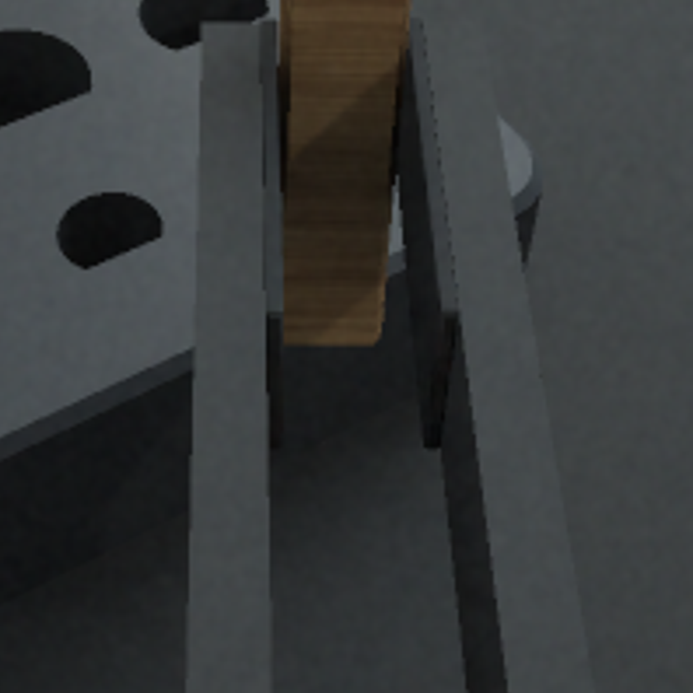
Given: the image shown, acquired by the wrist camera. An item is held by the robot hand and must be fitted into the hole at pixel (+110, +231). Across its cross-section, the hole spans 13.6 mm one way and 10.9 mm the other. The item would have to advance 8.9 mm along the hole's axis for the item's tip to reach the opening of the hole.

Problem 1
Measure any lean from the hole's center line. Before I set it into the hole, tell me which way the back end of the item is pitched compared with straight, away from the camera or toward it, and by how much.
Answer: Away from the camera by 8°

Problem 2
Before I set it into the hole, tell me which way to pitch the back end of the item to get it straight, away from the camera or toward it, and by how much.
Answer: Toward the camera by 8°

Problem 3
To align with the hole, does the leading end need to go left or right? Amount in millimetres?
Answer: left, 26 mm

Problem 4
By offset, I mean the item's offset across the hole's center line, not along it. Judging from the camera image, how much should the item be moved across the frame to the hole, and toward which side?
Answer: 26 mm toward the left

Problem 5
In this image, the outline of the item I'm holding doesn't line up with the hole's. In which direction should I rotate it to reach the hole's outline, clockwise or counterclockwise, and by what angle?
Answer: Counterclockwise, 30°.

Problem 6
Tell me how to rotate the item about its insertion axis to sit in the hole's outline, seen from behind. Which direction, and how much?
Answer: Counterclockwise, 30 degrees

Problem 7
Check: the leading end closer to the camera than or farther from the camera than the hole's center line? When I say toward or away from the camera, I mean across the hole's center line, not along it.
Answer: closer

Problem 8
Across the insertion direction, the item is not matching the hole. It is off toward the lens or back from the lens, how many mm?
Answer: Toward the lens, 22 mm.

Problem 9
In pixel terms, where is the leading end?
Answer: (326, 321)

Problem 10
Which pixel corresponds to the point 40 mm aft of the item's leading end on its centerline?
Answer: (343, 27)

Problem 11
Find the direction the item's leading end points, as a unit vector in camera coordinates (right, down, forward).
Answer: [0.00, 0.79, 0.62]

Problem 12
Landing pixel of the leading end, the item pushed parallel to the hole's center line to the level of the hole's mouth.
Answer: (323, 367)

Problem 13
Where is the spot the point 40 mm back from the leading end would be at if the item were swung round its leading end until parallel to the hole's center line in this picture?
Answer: (341, 63)

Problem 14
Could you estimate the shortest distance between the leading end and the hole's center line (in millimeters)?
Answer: 34 mm

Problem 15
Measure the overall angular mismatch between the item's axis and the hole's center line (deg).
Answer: 8 degrees
